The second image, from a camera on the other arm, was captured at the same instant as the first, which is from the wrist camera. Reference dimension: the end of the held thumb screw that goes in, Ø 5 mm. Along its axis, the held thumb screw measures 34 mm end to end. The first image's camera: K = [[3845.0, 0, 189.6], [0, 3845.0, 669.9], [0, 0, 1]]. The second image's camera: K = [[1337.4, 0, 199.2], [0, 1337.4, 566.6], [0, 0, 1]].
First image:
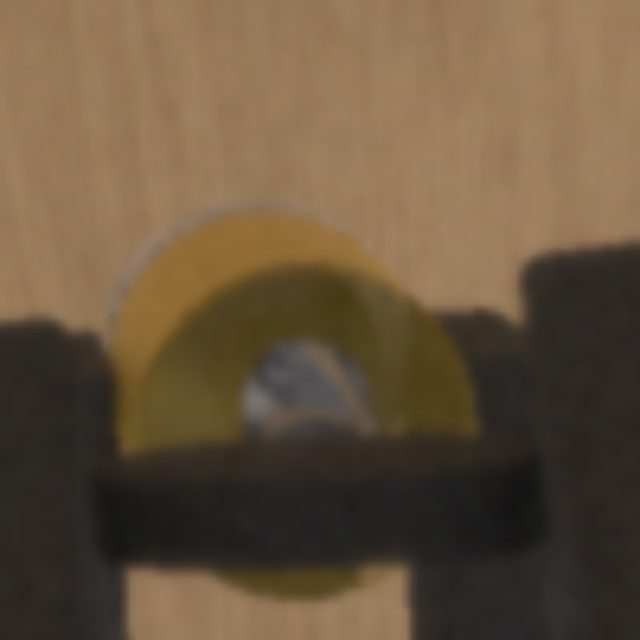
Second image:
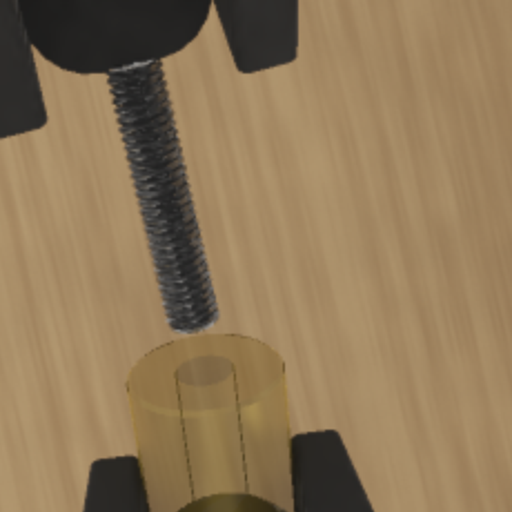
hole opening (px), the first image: (306, 435)
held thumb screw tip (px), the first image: (306, 398)
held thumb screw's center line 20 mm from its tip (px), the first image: (314, 464)
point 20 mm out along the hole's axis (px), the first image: (369, 533)
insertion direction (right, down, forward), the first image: [-0.09, -0.24, 0.97]
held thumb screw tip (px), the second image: (194, 322)
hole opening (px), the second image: (204, 370)
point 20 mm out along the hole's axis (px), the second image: (178, 158)
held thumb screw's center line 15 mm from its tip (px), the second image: (156, 162)
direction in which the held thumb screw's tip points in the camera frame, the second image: [0.21, 0.80, 0.56]
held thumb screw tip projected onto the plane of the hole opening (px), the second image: (199, 358)
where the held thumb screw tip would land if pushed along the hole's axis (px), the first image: (295, 383)
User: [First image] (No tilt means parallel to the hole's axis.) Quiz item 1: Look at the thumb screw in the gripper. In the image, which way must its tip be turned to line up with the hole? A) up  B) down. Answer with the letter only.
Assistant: A
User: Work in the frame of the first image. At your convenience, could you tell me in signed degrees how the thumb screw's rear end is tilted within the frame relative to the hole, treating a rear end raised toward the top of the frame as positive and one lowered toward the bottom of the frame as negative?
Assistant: +3°
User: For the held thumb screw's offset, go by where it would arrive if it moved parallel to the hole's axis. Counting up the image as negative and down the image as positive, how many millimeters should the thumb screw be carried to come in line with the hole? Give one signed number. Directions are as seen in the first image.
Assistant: +2.3 mm
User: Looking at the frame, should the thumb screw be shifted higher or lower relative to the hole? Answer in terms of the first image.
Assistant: Lower
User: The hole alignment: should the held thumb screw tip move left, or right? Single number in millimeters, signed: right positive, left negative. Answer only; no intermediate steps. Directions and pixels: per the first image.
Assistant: +0.5
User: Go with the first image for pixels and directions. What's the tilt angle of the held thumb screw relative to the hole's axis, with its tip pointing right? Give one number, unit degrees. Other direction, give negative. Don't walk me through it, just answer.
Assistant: +6
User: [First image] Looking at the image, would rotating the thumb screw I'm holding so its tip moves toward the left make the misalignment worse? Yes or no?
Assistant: No
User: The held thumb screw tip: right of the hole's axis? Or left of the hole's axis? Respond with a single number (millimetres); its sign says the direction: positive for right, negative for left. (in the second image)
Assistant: -0.4
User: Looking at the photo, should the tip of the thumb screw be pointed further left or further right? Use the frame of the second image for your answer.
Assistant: It should be pointed further left.
